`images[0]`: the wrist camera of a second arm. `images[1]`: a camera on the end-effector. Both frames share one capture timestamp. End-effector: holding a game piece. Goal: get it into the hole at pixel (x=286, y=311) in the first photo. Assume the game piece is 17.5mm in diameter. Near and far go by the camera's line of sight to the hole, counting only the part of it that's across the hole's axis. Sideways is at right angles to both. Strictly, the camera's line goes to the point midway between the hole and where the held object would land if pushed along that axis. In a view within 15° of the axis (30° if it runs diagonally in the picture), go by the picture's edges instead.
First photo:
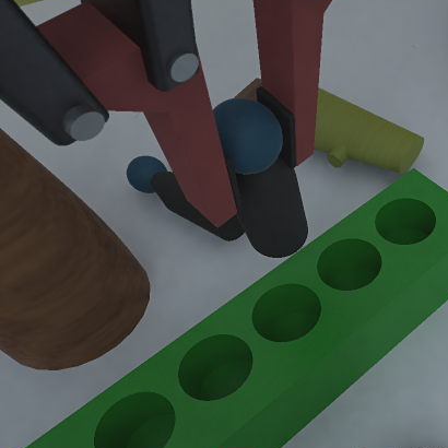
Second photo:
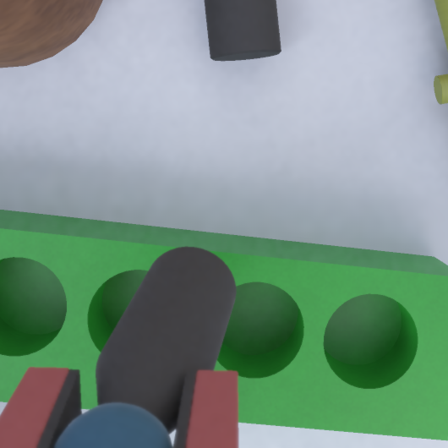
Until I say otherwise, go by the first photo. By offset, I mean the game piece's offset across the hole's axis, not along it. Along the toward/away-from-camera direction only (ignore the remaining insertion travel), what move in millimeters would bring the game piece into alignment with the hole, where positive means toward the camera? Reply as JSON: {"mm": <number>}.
{"mm": 15.1}

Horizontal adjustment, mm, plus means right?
-6.5 mm

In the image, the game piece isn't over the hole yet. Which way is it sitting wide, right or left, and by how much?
Right, 6.5 mm

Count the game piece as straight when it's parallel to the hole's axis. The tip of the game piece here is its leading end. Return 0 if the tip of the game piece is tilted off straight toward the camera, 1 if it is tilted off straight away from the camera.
1

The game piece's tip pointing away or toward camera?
away
